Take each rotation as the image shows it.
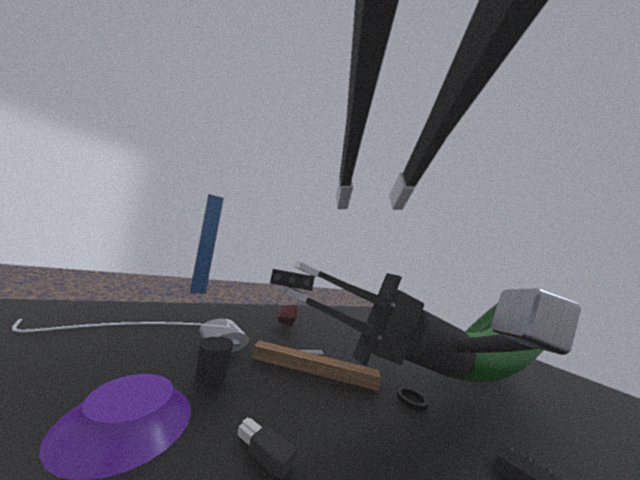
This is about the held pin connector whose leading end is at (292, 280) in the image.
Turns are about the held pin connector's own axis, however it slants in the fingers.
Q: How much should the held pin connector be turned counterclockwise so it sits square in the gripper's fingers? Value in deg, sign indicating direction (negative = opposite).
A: -15
